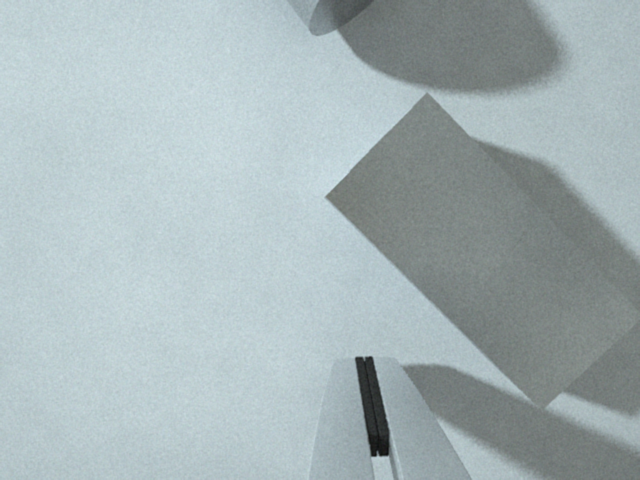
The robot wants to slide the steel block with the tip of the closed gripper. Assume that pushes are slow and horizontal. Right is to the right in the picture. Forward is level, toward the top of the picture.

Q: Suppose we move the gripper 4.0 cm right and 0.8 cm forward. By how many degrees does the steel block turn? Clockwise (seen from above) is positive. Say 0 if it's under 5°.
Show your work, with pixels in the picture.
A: The push goes from [363, 366] to [523, 336].
In the picture, it goes mostly right.
The center of mass is at [467, 250]. Projected to the push's height, it's at [463, 249].
The push's line passes below the center of mass.
Pushing right, below the center of mass, turns it counterclockwise.
Answer: -23

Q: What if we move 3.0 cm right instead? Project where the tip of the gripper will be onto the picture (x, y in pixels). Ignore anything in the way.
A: [479, 364]
